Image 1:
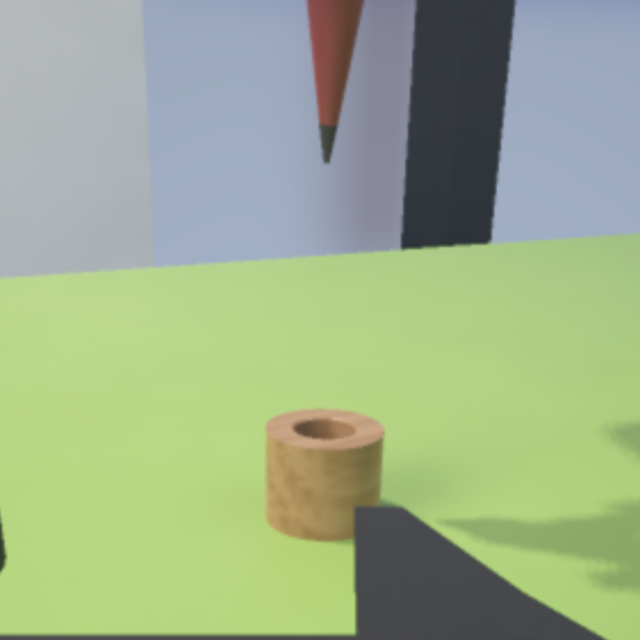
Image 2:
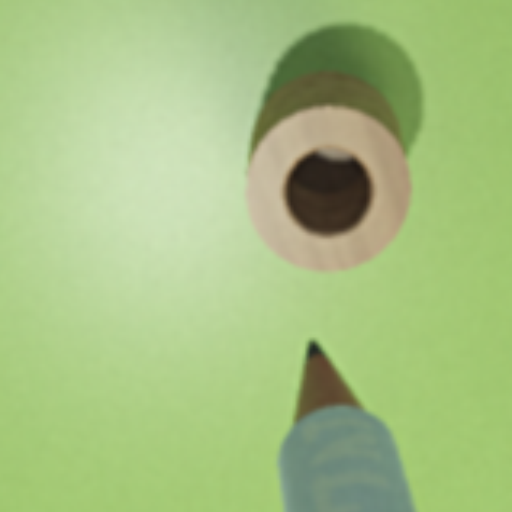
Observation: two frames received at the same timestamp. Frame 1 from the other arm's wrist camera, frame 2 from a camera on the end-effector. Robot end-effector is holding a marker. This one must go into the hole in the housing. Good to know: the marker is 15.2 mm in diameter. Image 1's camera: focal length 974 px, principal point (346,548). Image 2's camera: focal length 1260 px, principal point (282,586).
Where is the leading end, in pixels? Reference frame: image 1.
(326,163)
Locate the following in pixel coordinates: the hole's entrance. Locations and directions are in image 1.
(325,427)
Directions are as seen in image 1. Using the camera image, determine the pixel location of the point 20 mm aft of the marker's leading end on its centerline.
(331,69)
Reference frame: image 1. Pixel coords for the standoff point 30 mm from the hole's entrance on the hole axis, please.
(328,313)
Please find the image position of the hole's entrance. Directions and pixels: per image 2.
(328,192)
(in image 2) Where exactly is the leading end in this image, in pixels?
(312,343)
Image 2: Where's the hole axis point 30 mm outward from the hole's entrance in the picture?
(331,251)
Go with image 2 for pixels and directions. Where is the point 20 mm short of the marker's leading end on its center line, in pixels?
(326,406)
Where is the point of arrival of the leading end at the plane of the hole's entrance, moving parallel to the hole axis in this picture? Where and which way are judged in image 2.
(310,196)
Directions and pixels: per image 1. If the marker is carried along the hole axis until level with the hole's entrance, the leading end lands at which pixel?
(319,423)
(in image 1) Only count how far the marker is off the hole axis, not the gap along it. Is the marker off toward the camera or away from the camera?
away from the camera
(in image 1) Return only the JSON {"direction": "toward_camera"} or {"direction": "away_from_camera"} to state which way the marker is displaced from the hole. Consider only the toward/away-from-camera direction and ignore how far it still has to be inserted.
{"direction": "away_from_camera"}
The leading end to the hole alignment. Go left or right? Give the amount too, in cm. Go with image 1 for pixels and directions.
0.16 cm right
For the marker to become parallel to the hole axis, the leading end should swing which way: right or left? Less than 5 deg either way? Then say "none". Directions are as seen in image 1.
none
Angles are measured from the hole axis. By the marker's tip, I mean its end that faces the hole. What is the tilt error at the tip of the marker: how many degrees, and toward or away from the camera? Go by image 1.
5° away from the camera
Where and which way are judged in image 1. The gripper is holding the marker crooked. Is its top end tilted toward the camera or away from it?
toward
